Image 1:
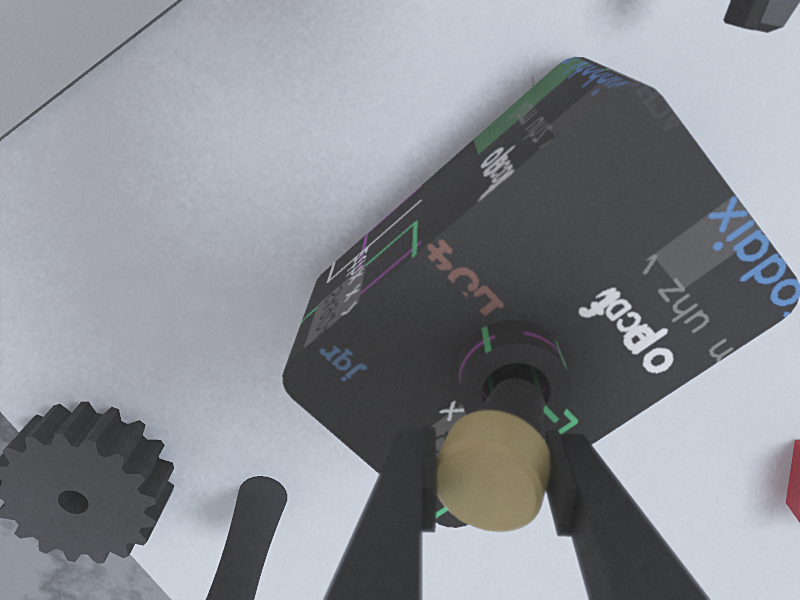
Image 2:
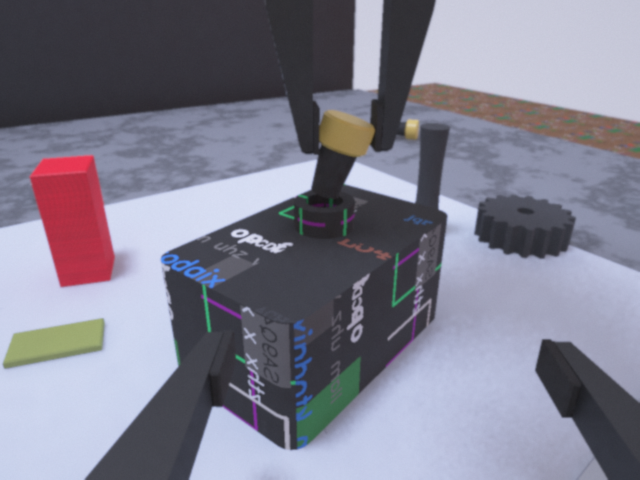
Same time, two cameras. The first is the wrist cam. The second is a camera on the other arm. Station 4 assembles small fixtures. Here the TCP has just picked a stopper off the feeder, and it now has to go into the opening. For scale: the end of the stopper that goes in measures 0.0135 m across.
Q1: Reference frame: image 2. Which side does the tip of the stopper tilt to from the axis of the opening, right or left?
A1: Left
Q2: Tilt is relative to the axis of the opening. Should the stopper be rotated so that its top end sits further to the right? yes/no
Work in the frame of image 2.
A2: no
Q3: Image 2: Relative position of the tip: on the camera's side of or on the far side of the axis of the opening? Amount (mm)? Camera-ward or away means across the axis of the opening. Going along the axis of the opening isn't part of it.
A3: 0 mm
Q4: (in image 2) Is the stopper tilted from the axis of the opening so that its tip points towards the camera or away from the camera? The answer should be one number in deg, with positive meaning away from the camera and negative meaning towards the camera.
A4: -2
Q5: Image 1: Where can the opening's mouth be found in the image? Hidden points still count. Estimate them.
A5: [516, 392]
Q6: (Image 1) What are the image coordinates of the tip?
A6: [518, 401]
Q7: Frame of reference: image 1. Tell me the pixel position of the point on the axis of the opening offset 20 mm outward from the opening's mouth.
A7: [530, 454]
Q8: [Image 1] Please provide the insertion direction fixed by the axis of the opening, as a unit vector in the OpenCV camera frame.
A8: [0.03, -0.43, 0.90]
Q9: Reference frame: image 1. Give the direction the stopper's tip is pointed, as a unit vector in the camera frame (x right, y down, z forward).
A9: [0.35, -0.39, 0.85]
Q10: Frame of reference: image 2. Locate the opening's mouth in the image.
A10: [324, 200]
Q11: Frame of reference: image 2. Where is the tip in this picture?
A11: [324, 192]
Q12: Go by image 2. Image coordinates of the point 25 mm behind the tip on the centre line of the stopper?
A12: [347, 127]
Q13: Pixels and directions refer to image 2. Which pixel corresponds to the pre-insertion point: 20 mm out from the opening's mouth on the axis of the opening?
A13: [324, 147]
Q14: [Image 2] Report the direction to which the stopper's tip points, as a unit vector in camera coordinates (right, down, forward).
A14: [-0.32, 0.86, 0.39]
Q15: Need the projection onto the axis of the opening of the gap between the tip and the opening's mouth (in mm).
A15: 3 mm
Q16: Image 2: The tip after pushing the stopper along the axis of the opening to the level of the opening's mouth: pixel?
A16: [324, 200]
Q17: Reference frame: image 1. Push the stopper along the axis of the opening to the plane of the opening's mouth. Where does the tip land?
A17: [516, 392]
